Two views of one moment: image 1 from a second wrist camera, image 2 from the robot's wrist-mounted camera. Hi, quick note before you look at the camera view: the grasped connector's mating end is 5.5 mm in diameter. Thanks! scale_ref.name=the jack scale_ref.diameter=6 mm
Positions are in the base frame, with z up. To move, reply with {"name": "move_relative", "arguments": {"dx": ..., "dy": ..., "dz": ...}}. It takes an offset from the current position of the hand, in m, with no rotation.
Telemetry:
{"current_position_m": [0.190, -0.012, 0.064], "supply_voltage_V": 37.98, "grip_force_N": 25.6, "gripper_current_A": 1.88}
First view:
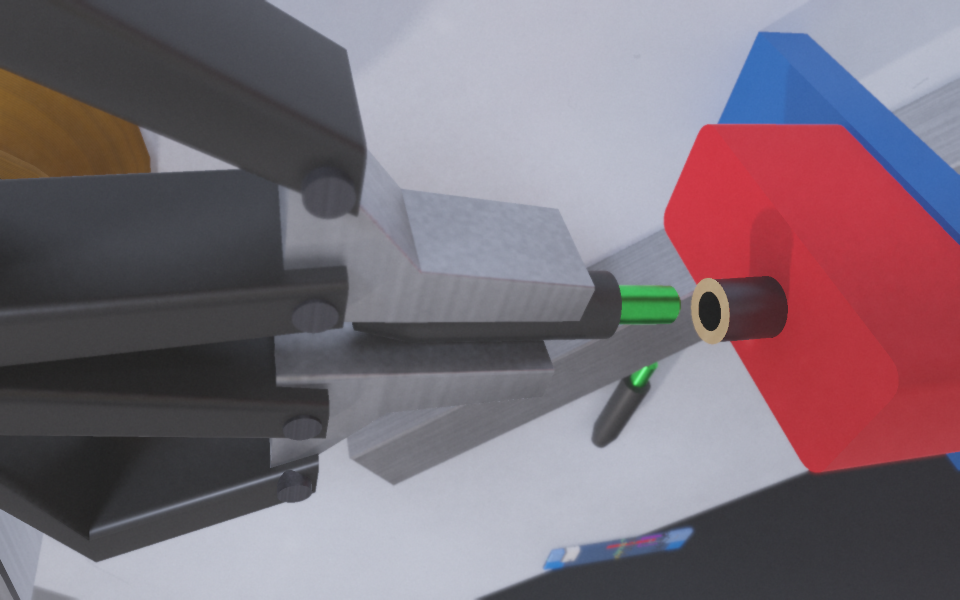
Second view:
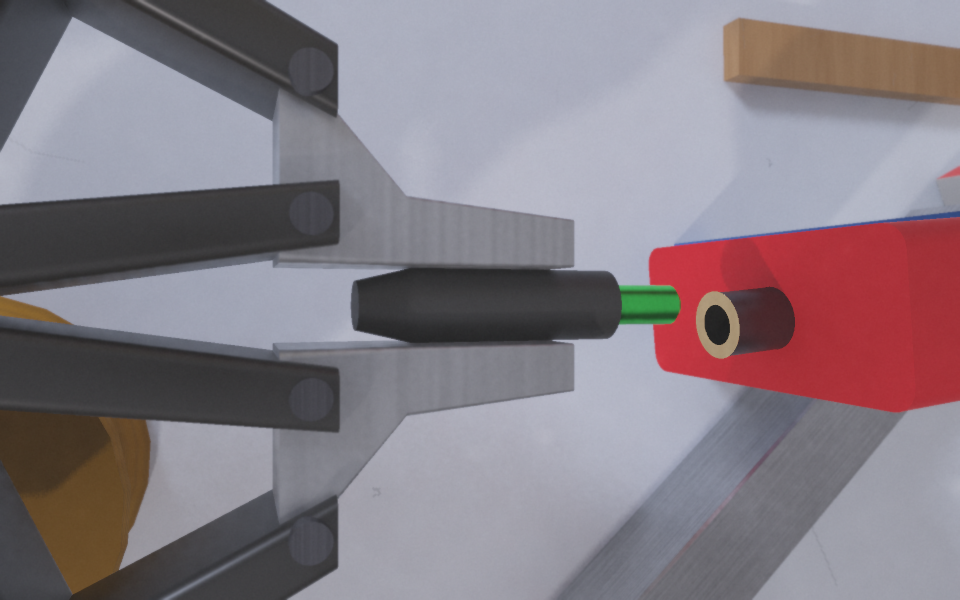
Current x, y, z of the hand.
[0.190, -0.012, 0.064]
